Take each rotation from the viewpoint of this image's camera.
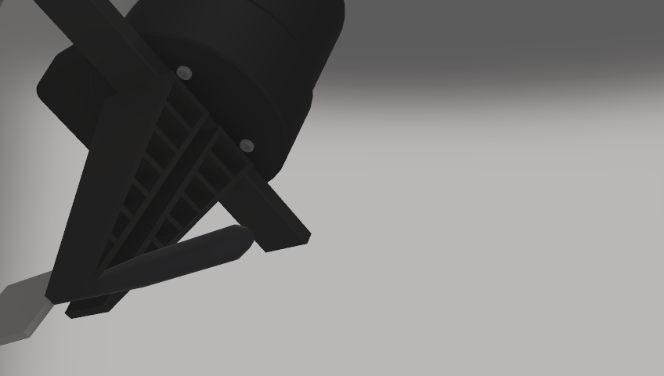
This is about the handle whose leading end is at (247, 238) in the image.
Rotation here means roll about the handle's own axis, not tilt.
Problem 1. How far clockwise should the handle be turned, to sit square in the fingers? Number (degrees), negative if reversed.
-7
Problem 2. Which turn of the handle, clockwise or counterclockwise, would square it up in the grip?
counterclockwise
